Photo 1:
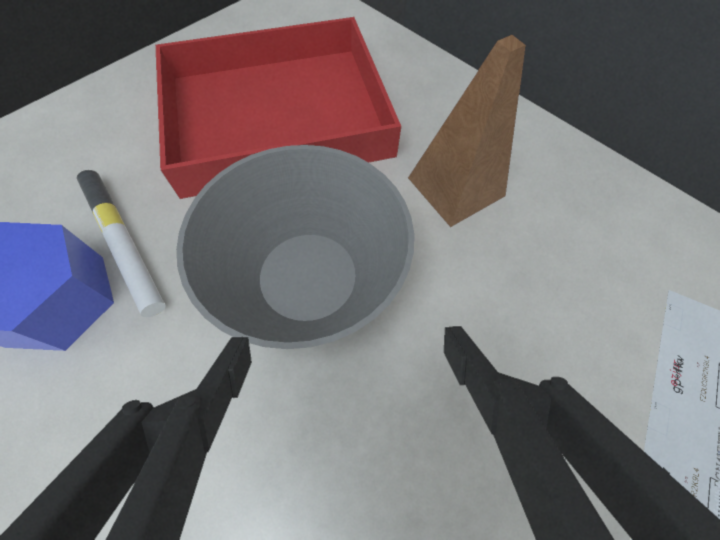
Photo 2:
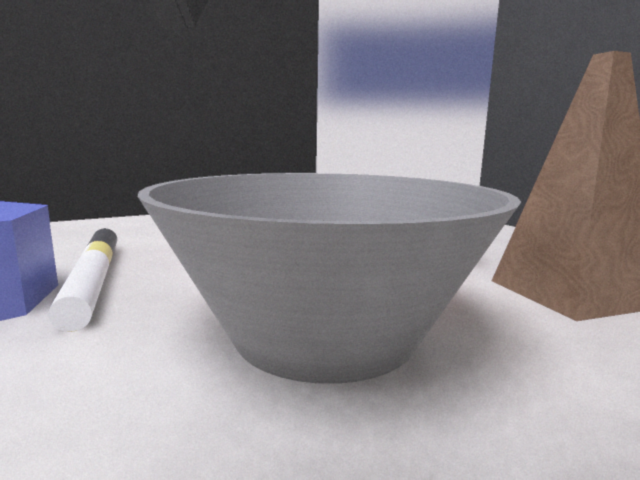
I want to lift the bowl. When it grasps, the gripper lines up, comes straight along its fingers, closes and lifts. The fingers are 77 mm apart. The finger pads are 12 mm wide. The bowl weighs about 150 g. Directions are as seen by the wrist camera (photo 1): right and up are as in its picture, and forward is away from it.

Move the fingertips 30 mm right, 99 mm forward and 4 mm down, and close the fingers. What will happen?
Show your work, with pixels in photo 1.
Open fingertips: [339, 323] and [454, 318]
Their height above the table: 16 mm
Way in: a finger hits the bowl at [327, 330].
Answer: A finger hits the bowl on the way in.
